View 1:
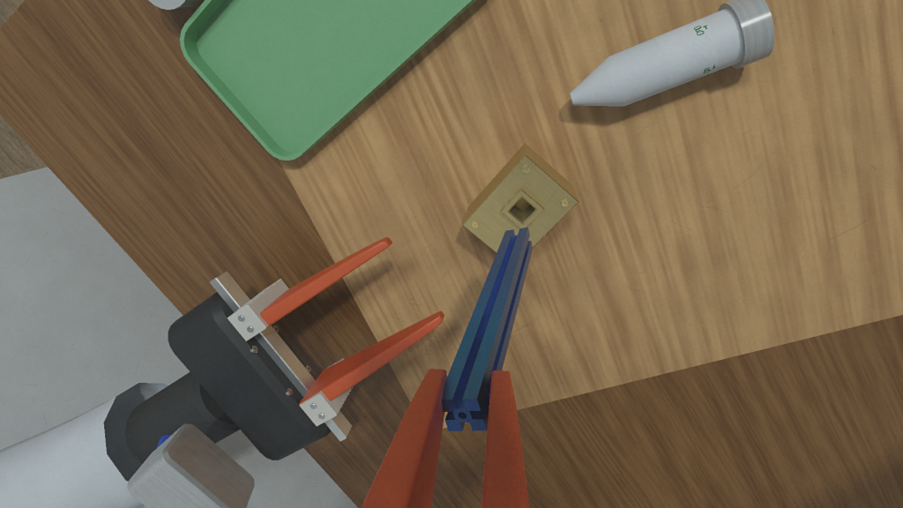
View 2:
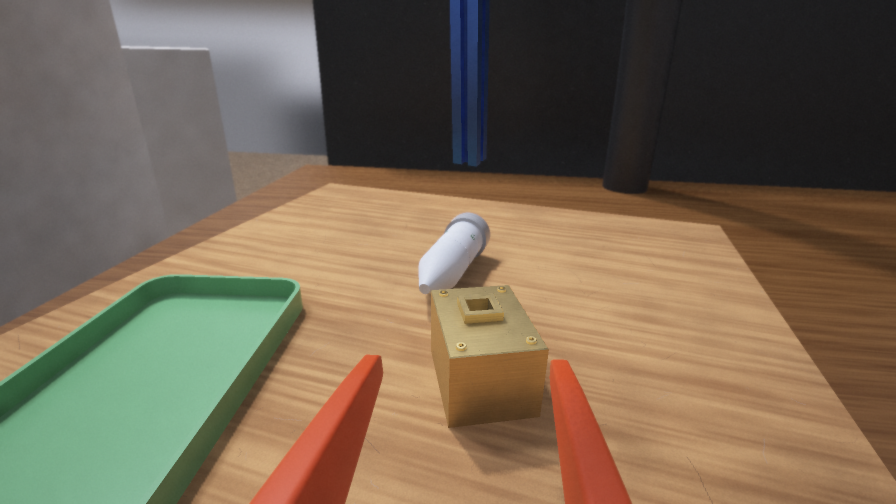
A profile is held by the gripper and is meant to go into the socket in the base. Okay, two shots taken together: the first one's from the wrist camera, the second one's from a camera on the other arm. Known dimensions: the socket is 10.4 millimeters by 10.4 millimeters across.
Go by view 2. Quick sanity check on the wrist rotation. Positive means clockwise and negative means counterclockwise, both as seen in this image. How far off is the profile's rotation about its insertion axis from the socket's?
35.9°

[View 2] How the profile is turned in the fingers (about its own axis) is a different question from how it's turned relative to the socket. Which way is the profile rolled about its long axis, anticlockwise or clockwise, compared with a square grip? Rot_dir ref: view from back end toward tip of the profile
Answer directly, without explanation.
anticlockwise

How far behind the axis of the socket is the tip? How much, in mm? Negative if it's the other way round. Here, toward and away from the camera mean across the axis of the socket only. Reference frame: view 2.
2.5

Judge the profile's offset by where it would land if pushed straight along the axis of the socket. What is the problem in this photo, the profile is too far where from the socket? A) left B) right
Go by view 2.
A

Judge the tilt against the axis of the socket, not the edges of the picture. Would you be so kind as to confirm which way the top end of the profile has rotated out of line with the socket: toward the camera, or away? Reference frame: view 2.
Toward

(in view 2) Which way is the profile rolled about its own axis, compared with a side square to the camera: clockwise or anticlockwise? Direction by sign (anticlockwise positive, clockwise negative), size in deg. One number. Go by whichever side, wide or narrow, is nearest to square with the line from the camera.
-23.8

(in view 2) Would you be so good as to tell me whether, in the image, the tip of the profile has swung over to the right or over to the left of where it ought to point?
It has swung 1.8° over to the right.

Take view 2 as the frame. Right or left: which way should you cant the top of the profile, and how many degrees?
Right, 1.8 degrees

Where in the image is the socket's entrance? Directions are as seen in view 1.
(522, 210)

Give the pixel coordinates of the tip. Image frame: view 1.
(519, 239)

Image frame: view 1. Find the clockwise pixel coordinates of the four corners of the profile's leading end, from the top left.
(505, 230), (528, 227), (532, 248), (510, 251)

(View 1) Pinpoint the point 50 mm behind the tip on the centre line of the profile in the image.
(500, 297)

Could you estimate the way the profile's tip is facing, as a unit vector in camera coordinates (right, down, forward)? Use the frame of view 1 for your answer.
[0.25, -0.43, 0.87]

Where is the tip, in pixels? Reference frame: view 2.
(469, 160)

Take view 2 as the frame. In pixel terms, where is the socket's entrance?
(480, 303)

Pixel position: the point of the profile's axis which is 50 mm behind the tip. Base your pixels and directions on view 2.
(470, 17)

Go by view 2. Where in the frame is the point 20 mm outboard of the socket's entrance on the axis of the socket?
(482, 262)

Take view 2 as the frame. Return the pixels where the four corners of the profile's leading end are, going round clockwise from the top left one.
(453, 163), (463, 155), (486, 158), (476, 166)

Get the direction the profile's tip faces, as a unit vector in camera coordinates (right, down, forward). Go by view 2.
[0.03, 0.85, 0.52]

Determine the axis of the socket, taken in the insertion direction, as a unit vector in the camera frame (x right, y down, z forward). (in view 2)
[-0.02, 0.91, 0.41]

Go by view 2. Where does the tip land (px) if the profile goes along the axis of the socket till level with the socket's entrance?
(464, 299)

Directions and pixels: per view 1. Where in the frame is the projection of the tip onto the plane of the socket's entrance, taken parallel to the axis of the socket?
(519, 198)

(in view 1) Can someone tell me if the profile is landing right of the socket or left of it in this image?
It's landing left of it.

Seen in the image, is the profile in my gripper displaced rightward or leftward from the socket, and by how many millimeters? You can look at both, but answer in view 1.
Leftward, 1.7 mm
